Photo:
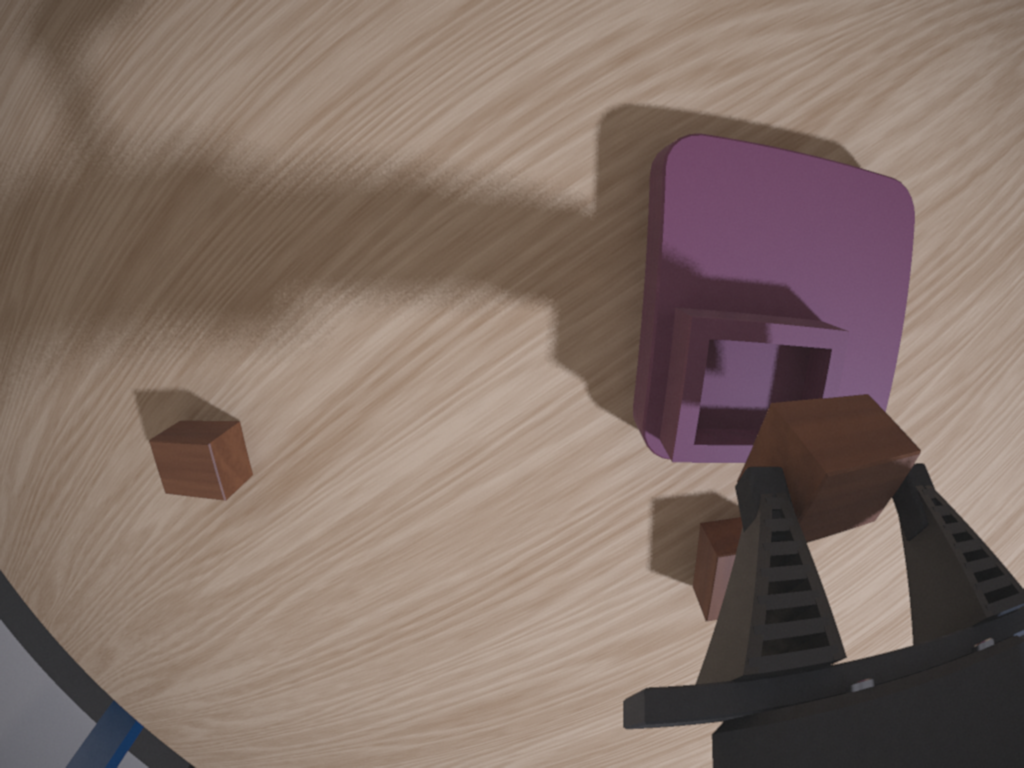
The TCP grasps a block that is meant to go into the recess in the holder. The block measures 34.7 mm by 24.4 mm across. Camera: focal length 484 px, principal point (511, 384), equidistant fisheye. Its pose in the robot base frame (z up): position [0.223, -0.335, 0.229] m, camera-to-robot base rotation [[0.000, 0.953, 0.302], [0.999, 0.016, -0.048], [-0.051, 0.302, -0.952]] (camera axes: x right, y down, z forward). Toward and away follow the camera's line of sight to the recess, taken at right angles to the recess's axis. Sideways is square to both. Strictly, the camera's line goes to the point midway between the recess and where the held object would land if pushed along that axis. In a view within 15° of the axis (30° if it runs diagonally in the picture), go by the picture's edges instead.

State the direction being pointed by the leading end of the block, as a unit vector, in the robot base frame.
[-0.30, -0.19, -0.93]
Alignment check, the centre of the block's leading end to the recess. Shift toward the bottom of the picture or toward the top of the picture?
Up
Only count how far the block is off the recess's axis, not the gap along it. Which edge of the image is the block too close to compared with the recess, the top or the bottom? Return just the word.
bottom
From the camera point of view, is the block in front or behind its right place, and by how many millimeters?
Behind, 3 mm
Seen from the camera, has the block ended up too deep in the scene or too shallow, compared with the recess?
Too deep
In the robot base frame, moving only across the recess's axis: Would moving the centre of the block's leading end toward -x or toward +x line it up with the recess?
-x
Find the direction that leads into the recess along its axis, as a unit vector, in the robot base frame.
[0.00, 0.00, -1.00]
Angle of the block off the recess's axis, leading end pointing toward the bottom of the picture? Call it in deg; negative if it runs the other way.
-9.0
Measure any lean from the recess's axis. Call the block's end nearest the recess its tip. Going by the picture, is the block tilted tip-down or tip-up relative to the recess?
tip-up
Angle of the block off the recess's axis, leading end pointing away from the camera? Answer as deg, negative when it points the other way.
-19.1
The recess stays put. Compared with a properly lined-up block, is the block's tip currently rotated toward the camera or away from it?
The tip is rotated 19.1° toward the camera.
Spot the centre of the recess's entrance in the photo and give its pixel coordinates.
(766, 396)
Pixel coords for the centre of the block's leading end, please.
(804, 435)
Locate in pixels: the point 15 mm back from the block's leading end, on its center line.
(836, 477)
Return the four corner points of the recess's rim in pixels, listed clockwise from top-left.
(709, 339), (832, 348), (811, 445), (693, 445)
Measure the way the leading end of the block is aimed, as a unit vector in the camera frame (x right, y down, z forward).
[-0.14, -0.58, 0.81]
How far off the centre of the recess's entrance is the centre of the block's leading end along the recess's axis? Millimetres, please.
22 mm
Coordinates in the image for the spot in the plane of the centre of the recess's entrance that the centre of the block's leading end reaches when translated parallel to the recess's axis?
(769, 406)
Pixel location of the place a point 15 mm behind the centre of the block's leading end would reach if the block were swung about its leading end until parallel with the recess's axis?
(834, 461)
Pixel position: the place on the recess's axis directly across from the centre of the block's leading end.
(802, 425)
